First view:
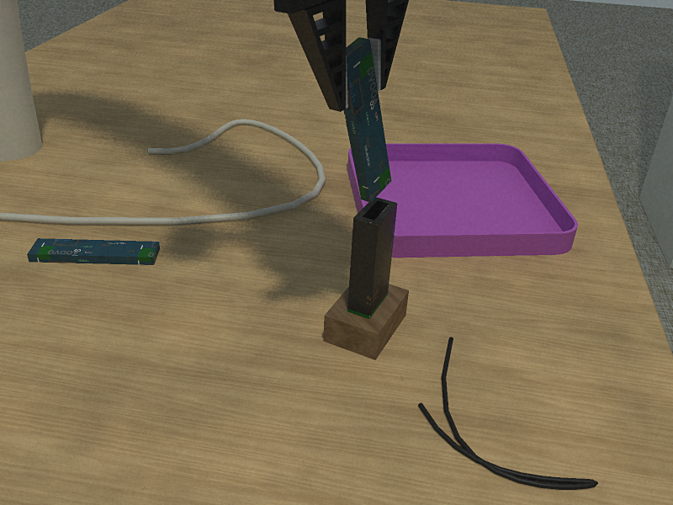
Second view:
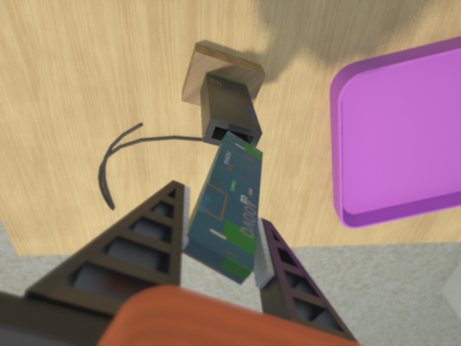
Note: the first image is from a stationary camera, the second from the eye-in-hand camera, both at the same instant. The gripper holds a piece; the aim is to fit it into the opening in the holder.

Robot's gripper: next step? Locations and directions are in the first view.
Tilt the piece's tail end 12 degrees right and 12 degrees farther from the camera, pivoting on its tip. Turn it 11 degrees counterclockwise, as seen from its tail end. Move the piece 0.6 mm right and 4.0 mm closer to the camera. Then push it straight in.
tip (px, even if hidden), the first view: [376, 190]
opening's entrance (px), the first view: [375, 210]
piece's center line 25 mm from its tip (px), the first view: [370, 155]
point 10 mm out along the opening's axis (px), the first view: [377, 194]
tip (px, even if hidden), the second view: [242, 146]
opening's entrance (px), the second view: [232, 137]
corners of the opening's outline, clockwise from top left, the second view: [215, 126], [253, 136], [248, 147], [211, 138]
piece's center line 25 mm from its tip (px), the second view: [237, 166]
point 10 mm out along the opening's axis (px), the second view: [234, 147]
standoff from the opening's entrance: 10.5 mm
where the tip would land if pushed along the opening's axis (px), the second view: [239, 136]
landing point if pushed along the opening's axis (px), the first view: [375, 206]
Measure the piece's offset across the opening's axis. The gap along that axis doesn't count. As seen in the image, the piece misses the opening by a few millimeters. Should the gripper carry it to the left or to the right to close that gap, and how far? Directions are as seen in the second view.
To the left, 4.0 mm
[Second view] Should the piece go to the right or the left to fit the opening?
It should go to the left.
